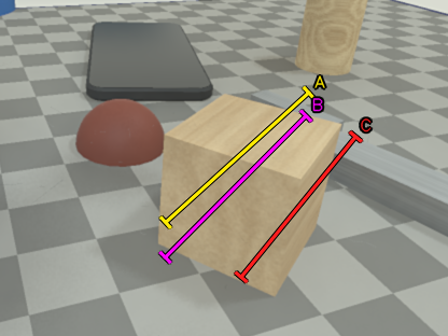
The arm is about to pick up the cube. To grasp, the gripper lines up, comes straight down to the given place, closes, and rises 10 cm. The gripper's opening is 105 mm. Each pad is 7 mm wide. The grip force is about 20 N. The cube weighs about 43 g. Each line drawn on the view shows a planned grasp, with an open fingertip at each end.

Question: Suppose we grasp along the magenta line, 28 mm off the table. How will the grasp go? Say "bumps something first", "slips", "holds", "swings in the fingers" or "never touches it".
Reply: holds
